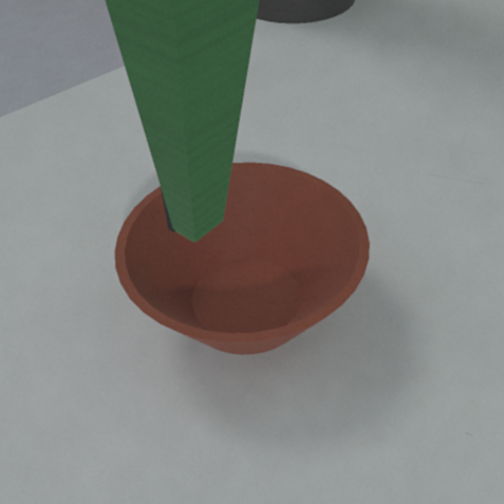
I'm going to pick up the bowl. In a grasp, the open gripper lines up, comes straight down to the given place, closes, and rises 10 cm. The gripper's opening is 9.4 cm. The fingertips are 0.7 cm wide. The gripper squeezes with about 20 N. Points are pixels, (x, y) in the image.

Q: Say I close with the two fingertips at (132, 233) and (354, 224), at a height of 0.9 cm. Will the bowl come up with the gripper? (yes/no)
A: no
